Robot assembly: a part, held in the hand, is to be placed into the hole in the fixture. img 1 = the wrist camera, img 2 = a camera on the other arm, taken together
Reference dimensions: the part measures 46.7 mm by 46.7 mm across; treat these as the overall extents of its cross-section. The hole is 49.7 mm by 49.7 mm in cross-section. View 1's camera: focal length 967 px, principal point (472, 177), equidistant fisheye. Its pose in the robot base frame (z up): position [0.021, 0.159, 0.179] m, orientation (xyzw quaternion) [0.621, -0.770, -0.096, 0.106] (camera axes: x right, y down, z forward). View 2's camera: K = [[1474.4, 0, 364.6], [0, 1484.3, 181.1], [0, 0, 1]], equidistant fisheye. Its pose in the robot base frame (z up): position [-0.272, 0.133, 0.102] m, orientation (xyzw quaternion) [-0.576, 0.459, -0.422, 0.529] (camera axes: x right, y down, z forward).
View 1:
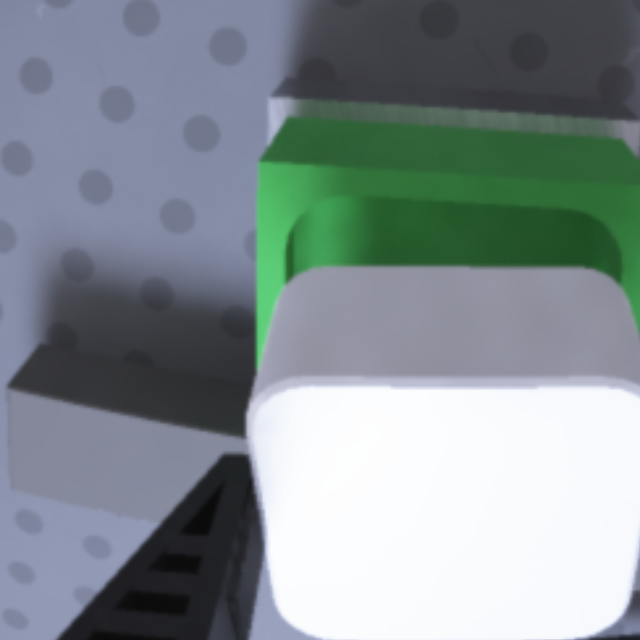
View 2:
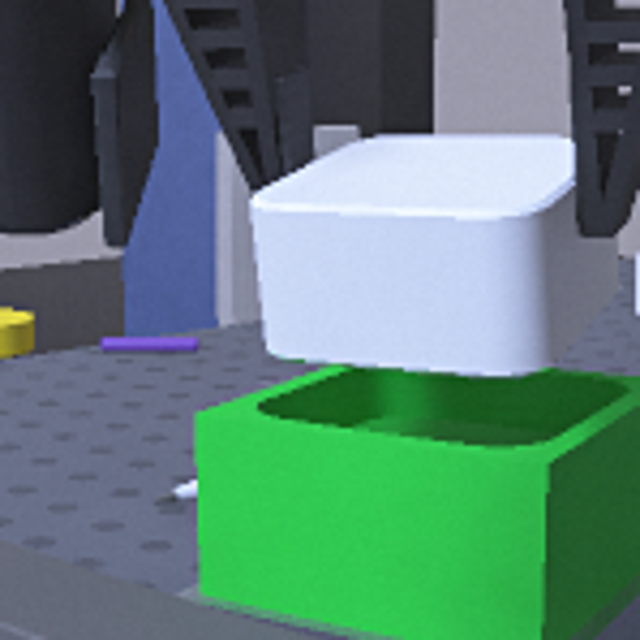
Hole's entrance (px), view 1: (447, 357)
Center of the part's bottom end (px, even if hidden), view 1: (451, 405)
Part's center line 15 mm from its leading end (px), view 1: (452, 479)
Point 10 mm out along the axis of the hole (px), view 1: (449, 389)
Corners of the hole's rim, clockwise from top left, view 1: (285, 191), (630, 212), (588, 495), (284, 481)
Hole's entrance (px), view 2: (448, 397)
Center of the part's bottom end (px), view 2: (448, 319)
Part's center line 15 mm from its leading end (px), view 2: (442, 227)
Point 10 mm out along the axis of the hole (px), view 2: (449, 336)
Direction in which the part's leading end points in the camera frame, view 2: [0.08, 0.97, 0.23]
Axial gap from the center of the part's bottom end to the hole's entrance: 12.8 mm
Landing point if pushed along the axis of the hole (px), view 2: (447, 399)
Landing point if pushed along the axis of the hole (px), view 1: (449, 364)
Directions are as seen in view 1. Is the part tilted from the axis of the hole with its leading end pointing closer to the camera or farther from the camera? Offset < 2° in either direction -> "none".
Closer
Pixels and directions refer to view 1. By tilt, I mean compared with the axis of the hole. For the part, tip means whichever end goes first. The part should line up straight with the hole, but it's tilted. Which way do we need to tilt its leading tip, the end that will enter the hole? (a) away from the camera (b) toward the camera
a
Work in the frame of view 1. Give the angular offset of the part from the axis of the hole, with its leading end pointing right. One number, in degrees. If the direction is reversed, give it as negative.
+1
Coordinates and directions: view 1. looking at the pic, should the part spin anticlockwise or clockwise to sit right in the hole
clockwise
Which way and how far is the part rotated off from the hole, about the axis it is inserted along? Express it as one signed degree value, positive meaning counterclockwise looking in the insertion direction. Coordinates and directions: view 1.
+4°
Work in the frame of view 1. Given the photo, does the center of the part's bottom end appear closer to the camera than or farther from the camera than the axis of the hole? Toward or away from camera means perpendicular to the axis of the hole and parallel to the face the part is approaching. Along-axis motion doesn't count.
Farther
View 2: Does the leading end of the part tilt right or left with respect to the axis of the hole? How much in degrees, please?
4° right
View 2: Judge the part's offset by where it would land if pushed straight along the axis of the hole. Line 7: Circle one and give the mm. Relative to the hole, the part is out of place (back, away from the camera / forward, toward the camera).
Forward, toward the camera, 1.1 mm
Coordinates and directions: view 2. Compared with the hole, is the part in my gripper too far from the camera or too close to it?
It's too close to the camera.
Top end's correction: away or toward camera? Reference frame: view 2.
away
